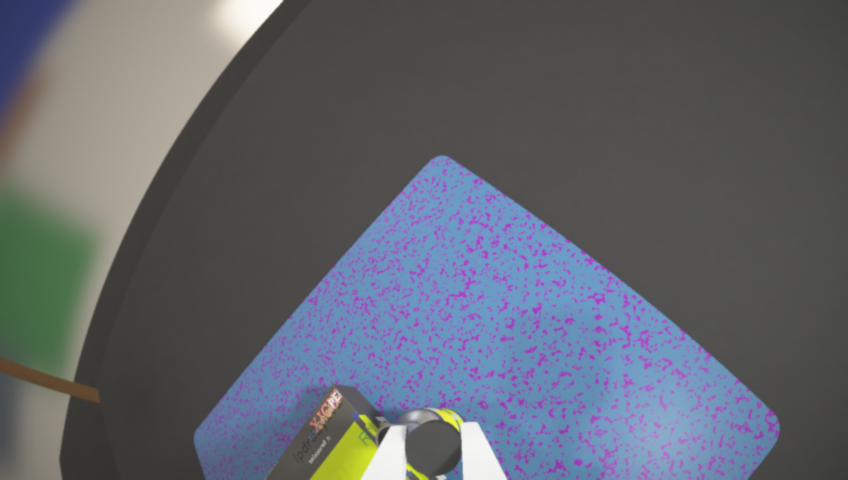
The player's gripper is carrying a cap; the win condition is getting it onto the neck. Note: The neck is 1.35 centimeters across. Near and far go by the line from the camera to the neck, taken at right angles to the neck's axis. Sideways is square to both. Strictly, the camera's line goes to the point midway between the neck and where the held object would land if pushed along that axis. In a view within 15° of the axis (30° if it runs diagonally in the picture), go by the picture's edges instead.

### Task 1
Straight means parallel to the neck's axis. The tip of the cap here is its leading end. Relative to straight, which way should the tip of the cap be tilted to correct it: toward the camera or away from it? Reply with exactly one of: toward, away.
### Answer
toward

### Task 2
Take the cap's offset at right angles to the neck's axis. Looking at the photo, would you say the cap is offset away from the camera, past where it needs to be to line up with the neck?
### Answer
No

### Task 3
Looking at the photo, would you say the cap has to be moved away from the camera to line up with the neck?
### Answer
Yes

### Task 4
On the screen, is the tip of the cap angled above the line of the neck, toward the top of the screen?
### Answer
Yes

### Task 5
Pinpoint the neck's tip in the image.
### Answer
(389, 439)

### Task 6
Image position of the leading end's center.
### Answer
(436, 443)

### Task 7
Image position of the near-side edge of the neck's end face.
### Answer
(403, 438)

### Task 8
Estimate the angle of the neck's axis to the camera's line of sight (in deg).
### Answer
33

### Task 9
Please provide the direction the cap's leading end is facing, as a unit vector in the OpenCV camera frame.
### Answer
[0.12, 0.42, 0.90]

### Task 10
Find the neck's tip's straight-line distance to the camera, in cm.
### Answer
15.3 cm

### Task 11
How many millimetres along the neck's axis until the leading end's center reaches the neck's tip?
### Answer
6.2 mm

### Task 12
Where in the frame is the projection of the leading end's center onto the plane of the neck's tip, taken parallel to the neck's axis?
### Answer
(444, 442)

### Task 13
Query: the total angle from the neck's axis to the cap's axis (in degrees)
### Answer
22
